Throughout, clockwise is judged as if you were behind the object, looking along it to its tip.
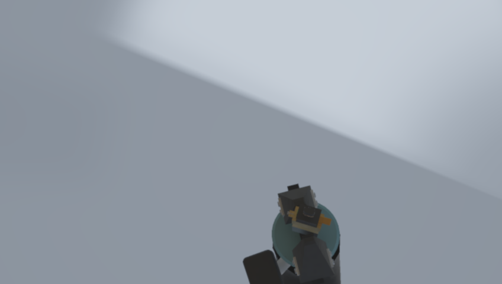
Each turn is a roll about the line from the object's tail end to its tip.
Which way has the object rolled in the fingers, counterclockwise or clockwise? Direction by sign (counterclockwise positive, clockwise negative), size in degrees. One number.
31
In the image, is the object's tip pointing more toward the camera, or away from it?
Toward
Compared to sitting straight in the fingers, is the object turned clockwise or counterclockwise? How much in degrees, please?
31° counterclockwise
